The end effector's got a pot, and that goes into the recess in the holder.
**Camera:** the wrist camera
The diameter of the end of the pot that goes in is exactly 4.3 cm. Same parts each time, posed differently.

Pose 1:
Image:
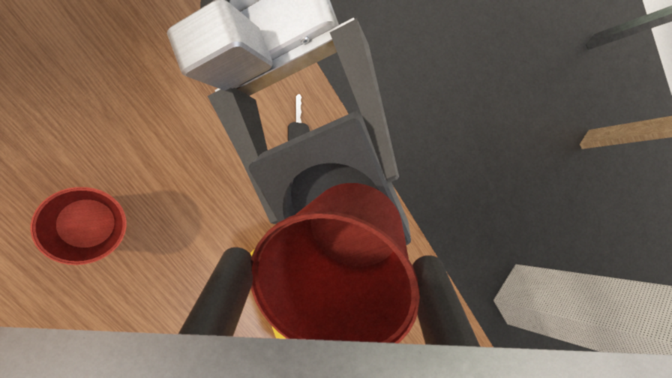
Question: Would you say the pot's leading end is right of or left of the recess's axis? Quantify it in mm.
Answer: right, 11.8 mm

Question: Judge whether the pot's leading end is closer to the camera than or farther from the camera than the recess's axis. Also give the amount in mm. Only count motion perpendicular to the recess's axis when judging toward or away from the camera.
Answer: closer, 6.4 mm
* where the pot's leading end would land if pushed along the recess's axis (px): (357, 206)

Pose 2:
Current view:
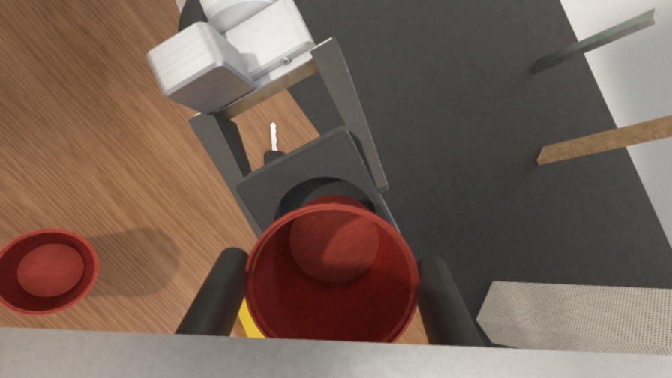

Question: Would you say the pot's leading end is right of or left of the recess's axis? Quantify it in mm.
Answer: right, 4.4 mm

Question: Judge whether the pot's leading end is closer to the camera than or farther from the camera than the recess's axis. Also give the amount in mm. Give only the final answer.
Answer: closer, 1.7 mm
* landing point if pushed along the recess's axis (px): (334, 225)

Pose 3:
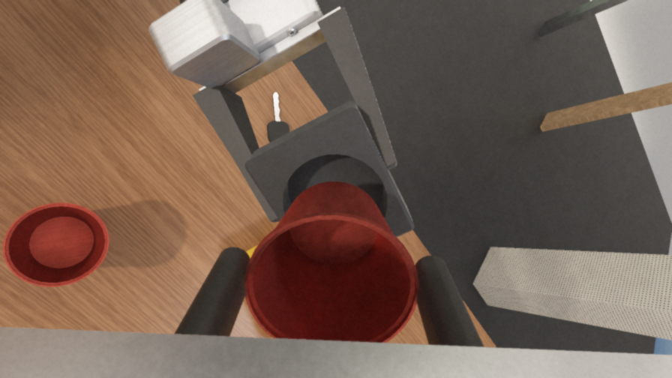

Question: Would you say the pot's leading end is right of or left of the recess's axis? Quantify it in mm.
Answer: 0.0 mm

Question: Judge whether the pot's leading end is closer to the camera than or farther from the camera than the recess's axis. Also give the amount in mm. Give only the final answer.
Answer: 0.0 mm
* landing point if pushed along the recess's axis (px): (335, 204)

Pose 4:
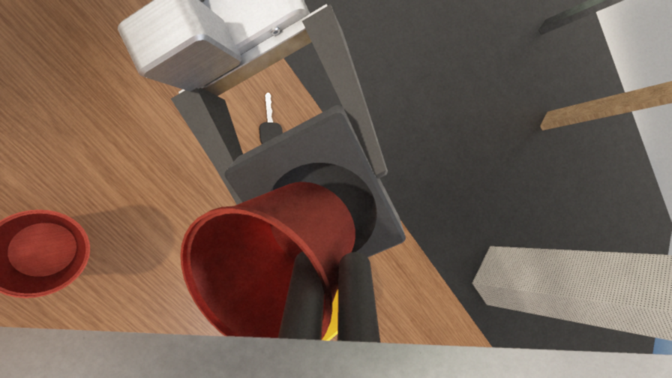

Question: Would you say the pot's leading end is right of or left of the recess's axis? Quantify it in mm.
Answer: left, 4.4 mm
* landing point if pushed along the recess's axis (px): (312, 214)
